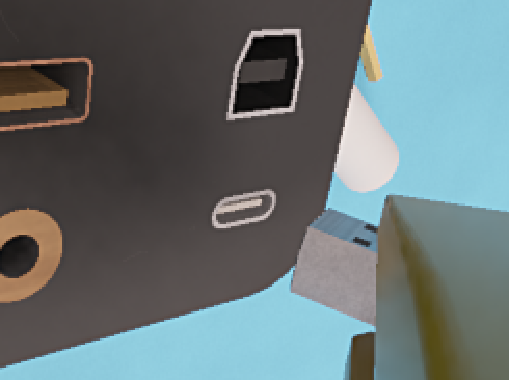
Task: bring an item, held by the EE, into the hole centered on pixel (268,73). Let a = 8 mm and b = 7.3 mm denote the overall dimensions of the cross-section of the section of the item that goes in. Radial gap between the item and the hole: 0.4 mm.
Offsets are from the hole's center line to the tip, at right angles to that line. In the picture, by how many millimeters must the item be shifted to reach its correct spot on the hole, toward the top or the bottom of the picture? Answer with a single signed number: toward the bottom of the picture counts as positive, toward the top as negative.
-13.5 mm
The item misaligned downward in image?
Yes
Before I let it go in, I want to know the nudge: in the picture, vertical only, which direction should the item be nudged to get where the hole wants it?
Up
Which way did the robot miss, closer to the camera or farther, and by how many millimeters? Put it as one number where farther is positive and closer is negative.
+5.8 mm
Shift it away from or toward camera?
Toward
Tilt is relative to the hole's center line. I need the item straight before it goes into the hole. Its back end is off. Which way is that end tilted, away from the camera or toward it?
Away from the camera.
